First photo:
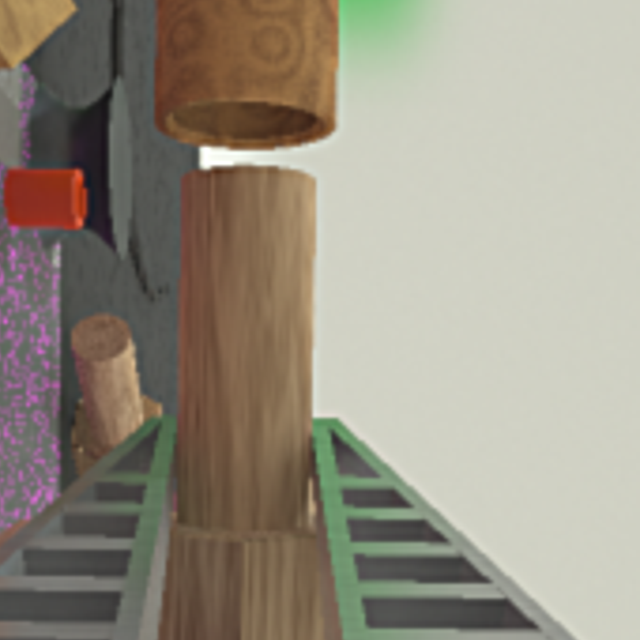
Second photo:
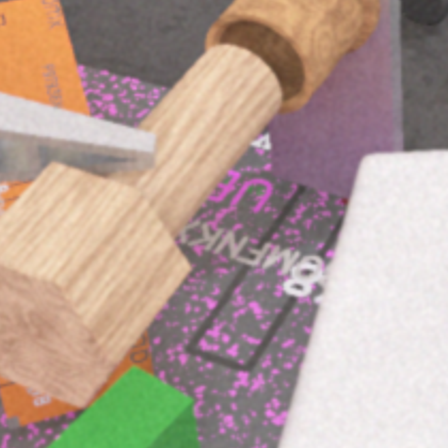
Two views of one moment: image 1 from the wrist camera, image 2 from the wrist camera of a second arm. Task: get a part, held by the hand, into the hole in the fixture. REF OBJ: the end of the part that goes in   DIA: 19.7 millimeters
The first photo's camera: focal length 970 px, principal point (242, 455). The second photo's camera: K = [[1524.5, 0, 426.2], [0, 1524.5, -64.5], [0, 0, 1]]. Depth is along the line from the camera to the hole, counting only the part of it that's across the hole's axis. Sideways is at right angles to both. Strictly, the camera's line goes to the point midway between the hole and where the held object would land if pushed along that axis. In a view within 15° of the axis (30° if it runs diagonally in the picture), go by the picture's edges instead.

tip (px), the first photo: (248, 181)
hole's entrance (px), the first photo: (245, 126)
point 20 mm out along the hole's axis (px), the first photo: (243, 265)
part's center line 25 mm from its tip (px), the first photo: (245, 354)
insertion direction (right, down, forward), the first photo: [0.02, -1.00, -0.05]
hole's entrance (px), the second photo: (258, 64)
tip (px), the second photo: (240, 83)
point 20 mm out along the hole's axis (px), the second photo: (211, 120)
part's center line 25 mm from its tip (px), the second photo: (177, 156)
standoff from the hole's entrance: 7.9 mm
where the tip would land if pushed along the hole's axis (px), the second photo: (258, 62)
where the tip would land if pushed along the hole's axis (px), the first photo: (249, 126)
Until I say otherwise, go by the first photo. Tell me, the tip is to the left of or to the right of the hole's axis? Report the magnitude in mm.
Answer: 0.6 mm right
